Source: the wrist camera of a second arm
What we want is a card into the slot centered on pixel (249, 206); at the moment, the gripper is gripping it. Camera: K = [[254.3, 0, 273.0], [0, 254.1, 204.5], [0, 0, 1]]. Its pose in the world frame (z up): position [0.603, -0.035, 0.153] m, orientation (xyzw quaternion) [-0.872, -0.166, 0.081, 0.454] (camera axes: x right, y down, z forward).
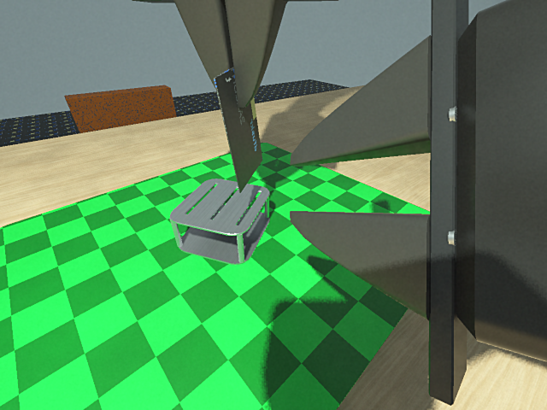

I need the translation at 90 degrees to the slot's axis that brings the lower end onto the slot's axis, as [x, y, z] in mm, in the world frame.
[0.0, -8.6, 0.0]
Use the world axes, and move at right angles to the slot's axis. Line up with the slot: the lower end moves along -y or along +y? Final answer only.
-y
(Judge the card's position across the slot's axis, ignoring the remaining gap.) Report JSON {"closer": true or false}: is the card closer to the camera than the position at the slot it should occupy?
{"closer": false}
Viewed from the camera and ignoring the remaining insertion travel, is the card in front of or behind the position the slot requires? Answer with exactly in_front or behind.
behind
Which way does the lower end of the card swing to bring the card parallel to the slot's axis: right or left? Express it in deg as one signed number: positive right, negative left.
-7
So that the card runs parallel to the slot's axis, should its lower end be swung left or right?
left
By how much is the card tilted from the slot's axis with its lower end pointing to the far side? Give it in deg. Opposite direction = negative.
3
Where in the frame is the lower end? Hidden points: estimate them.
(252, 175)
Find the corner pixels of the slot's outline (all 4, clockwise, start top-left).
(258, 191), (261, 191), (238, 225), (235, 224)
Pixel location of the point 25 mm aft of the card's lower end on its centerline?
(247, 149)
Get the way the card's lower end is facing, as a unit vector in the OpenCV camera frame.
[0.10, 0.77, 0.63]
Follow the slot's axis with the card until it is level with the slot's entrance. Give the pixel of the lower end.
(253, 201)
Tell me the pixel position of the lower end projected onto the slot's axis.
(247, 179)
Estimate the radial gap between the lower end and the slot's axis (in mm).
9
